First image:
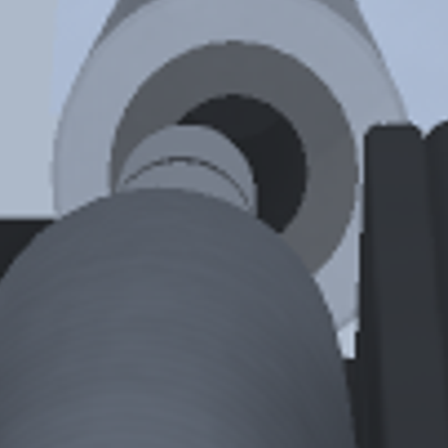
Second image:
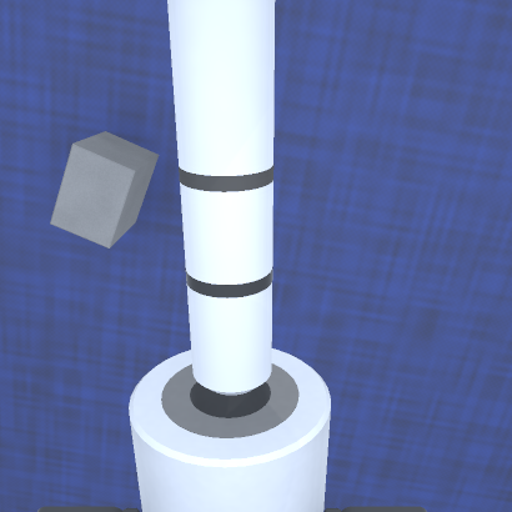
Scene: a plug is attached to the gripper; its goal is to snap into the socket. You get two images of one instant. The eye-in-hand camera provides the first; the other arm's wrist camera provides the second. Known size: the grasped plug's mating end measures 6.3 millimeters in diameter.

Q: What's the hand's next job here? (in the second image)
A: Move the plug 2 mm further from the camera. Then guide it straight in.
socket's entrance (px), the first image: (233, 172)
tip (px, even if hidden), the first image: (186, 193)
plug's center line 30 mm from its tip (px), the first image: (157, 387)
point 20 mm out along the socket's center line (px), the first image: (231, 275)
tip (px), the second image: (232, 379)
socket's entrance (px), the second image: (230, 393)
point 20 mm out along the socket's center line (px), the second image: (223, 162)
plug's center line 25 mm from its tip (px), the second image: (222, 40)
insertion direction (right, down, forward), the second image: [0.00, 0.88, 0.47]
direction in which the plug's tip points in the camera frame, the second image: [0.00, 0.88, 0.47]
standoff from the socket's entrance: 3 mm
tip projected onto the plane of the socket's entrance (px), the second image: (233, 408)
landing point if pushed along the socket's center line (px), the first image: (188, 180)
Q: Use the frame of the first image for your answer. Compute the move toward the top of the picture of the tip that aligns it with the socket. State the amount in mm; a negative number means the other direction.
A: 0
